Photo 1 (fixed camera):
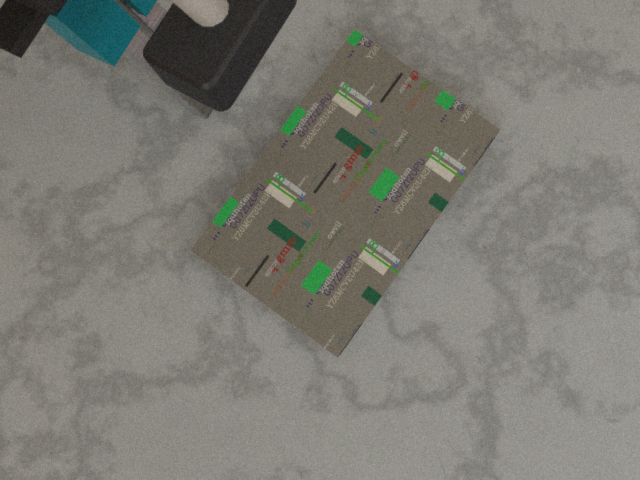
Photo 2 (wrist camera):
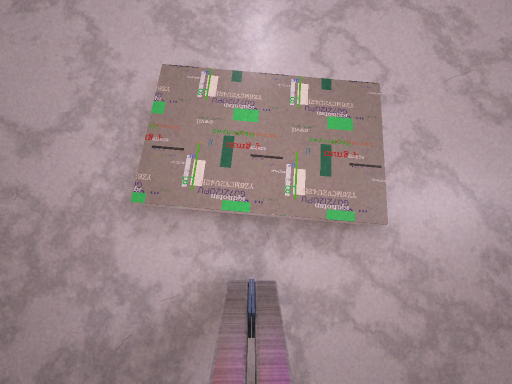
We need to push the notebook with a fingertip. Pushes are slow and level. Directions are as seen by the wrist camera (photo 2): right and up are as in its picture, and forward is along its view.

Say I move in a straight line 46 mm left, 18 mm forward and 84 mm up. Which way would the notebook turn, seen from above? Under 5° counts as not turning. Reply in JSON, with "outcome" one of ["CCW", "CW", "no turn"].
{"outcome": "CW"}

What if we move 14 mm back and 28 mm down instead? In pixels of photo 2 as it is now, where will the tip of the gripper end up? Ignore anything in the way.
[250, 365]

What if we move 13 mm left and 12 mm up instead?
[226, 268]

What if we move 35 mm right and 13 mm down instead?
[316, 315]
